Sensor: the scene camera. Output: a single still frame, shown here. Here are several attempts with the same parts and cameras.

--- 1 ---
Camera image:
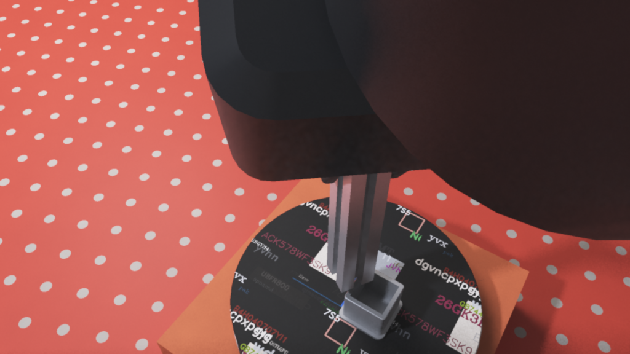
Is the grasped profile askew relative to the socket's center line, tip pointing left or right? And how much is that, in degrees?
Right, 1.1 deg

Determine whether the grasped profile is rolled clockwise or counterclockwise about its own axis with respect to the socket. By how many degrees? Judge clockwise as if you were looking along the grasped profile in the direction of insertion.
Clockwise, 33.3 deg

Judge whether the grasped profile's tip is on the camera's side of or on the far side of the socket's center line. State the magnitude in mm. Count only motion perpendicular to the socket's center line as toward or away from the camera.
Far side, 6 mm

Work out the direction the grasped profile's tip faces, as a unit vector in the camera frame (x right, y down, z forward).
[-0.01, 0.68, 0.73]

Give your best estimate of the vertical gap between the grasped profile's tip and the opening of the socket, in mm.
5 mm

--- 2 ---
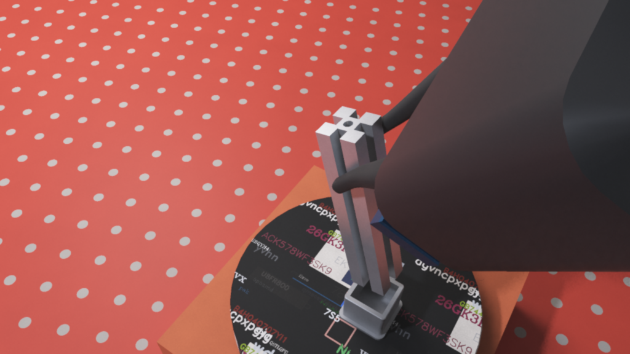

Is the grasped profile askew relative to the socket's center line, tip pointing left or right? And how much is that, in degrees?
Right, 14.3 deg

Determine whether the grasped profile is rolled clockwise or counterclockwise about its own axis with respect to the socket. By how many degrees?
Clockwise, 3.2 deg

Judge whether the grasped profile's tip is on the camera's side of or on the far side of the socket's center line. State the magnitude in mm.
0 mm

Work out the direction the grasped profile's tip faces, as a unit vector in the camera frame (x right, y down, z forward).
[0.19, 0.74, 0.64]

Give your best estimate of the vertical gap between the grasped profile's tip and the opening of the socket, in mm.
17 mm
